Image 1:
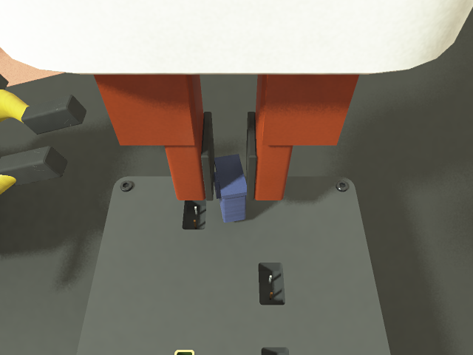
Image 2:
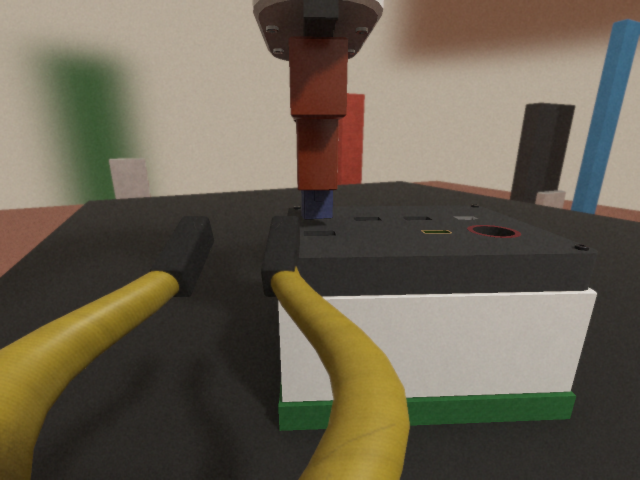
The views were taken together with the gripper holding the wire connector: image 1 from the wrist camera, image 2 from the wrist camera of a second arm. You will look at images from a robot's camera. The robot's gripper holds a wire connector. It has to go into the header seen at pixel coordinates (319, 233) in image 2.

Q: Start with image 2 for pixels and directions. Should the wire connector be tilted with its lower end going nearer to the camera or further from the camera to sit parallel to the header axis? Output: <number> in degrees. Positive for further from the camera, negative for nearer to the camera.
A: 0
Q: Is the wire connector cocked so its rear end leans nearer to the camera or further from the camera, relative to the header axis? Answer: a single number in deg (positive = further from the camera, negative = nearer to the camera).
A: 0
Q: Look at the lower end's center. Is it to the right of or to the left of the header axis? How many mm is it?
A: Left, 1.2 mm
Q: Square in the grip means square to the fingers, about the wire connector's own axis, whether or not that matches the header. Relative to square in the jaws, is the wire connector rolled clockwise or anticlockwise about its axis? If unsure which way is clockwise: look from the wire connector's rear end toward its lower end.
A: Anticlockwise
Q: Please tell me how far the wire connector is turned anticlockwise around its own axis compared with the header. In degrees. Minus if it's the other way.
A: +11
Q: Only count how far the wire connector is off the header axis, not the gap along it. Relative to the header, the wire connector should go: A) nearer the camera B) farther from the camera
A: A
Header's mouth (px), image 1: (194, 212)
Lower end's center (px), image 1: (231, 204)
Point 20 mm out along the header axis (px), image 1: (189, 183)
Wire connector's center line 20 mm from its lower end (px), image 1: (230, 174)
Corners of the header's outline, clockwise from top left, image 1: (185, 195), (206, 195), (205, 229), (181, 229)
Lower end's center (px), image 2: (316, 217)
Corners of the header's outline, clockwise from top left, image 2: (303, 231), (334, 230), (336, 235), (303, 236)
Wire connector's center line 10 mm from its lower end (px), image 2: (316, 198)
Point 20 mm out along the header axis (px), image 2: (319, 192)
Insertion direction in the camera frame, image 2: [0.00, 0.96, 0.29]
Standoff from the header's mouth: 4.6 mm
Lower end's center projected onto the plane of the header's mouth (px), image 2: (316, 225)
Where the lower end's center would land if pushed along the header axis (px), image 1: (231, 210)
